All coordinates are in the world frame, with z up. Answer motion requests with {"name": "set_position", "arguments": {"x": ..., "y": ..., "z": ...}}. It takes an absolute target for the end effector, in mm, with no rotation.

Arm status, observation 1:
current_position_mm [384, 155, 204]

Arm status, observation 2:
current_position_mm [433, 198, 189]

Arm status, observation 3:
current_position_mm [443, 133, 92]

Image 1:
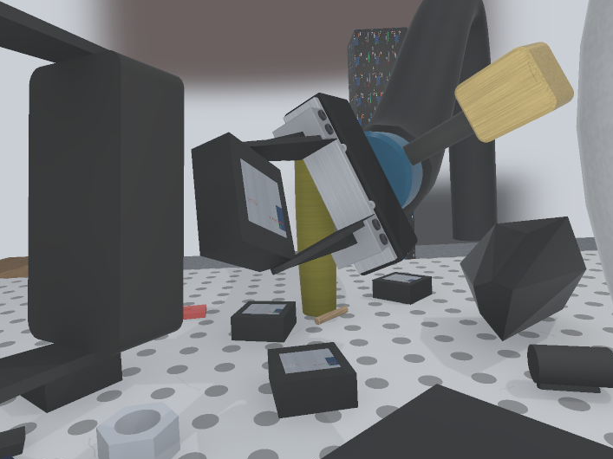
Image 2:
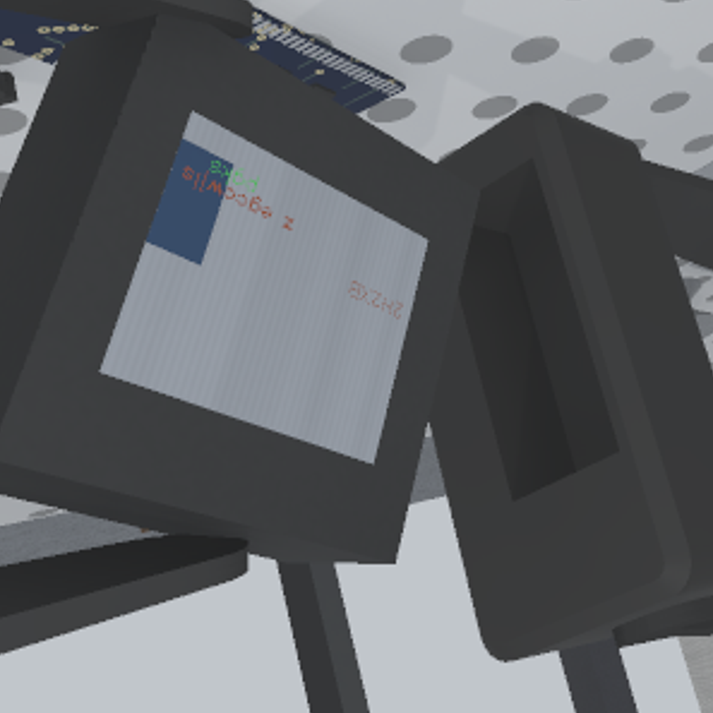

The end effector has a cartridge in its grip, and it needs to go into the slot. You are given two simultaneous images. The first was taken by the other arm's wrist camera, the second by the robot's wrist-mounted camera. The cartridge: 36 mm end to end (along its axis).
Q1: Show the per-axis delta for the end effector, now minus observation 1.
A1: [59, -22, -112]
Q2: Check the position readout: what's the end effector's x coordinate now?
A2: 443 mm
